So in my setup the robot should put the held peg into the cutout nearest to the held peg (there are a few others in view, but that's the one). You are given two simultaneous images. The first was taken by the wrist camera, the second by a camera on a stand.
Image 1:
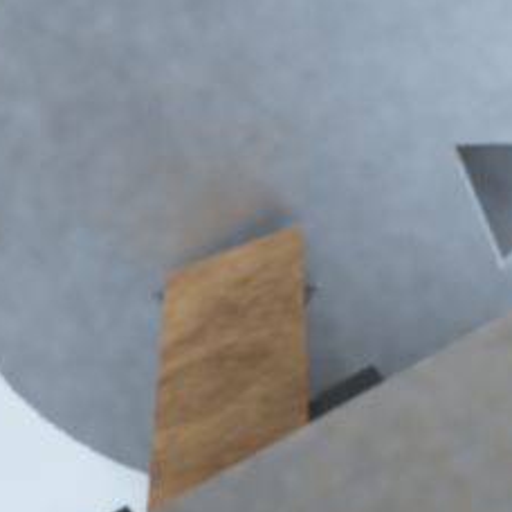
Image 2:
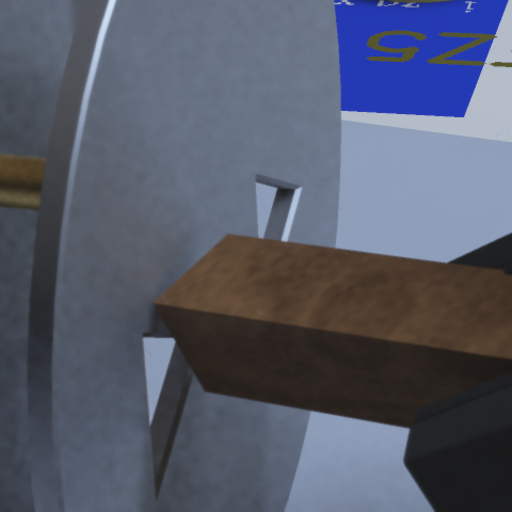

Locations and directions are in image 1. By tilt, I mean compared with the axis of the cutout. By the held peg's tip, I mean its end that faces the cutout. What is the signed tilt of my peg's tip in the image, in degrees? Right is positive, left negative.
9°
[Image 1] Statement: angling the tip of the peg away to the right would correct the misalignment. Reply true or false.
false
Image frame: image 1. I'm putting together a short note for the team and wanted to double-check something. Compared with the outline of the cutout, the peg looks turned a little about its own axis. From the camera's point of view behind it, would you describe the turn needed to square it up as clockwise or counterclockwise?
Clockwise
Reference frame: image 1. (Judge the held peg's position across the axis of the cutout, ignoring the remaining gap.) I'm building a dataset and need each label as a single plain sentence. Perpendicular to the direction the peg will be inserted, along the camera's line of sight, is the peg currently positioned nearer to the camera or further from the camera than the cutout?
It is positioned nearer to the camera.
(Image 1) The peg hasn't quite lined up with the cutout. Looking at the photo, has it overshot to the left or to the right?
It has overshot to the right.
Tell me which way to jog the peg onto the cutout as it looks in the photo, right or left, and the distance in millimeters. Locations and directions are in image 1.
Left, 3.0 millimeters
